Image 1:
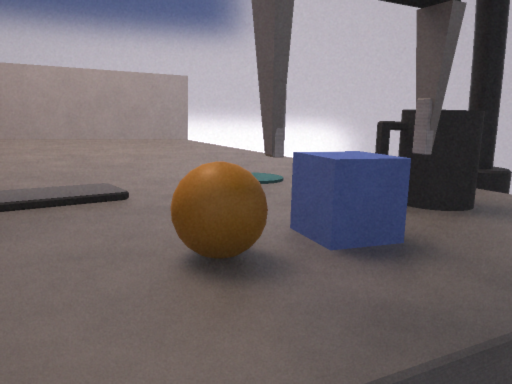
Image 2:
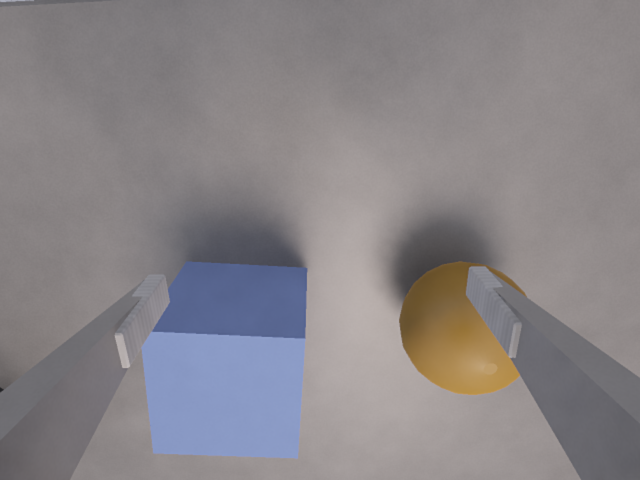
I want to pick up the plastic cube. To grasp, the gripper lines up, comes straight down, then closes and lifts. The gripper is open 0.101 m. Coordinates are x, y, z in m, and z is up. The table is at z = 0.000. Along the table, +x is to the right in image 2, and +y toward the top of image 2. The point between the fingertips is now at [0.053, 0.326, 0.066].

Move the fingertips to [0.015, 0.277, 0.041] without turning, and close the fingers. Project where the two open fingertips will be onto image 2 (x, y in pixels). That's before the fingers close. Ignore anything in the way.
[113, 362] and [344, 356]

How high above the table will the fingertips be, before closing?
0.041 m

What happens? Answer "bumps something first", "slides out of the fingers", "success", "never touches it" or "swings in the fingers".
success

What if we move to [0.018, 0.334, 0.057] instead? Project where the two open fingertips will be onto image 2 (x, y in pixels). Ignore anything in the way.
[72, 257] and [361, 250]

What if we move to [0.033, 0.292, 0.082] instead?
[104, 404] and [408, 396]

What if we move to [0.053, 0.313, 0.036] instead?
[195, 282] and [438, 276]

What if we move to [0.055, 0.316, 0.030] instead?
[202, 269] and [439, 263]

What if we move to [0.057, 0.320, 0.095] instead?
[153, 359] and [514, 349]

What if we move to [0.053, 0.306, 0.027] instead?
[202, 286] and [430, 280]

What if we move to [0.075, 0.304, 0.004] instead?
[259, 269] and [463, 264]
